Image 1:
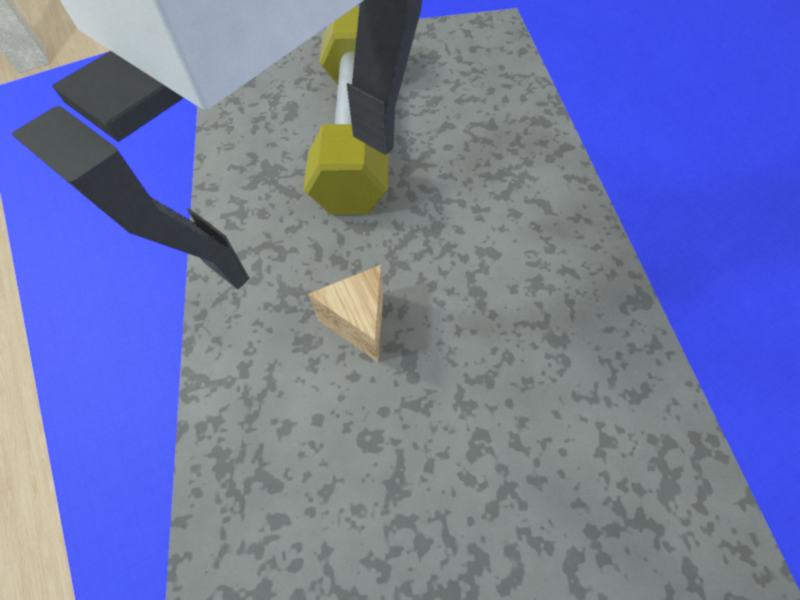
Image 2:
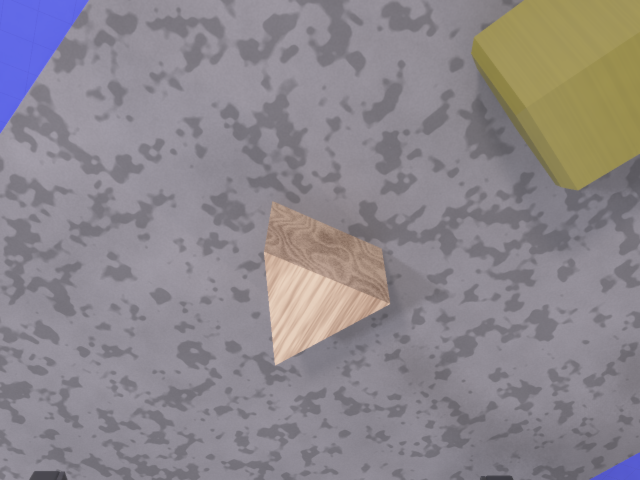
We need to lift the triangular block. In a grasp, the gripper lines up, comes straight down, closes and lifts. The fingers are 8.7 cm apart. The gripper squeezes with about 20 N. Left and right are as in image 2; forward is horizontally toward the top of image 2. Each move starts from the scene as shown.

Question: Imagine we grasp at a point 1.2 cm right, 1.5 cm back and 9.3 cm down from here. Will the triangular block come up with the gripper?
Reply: Yes

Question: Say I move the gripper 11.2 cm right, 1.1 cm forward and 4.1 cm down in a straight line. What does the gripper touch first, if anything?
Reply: Nothing

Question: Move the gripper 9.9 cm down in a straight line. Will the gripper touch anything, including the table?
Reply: No
